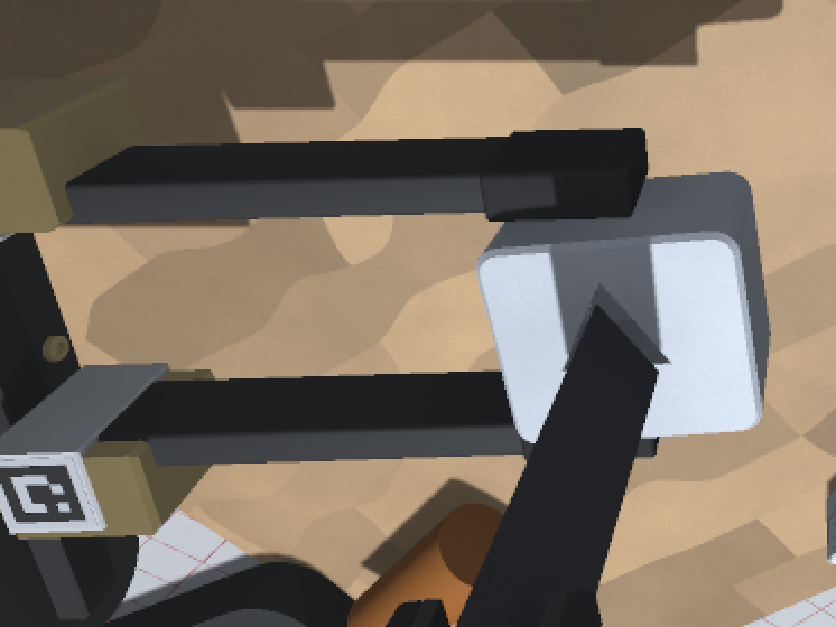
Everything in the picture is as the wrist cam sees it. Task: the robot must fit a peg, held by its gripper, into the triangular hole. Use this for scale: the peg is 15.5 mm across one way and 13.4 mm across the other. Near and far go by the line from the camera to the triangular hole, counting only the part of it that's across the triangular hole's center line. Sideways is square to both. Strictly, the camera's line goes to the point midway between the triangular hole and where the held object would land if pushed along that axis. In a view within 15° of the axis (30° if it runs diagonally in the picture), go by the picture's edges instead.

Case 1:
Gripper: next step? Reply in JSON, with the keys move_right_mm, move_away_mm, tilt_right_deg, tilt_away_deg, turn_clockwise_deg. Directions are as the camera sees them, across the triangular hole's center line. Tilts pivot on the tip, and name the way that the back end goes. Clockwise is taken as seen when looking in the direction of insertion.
{"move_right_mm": 0.0, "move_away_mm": 0.0, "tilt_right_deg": 0, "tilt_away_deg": 0, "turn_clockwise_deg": 0}
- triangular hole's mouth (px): (610, 340)
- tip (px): (606, 350)
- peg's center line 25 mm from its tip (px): (566, 457)
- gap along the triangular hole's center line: 0.29 cm
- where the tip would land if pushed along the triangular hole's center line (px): (610, 340)
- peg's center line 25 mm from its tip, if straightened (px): (566, 457)
